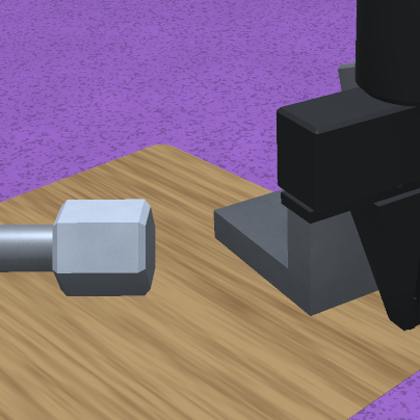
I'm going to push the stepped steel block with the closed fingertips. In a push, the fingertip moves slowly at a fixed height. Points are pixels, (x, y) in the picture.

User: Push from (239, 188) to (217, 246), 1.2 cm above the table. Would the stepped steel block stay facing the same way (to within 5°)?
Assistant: No
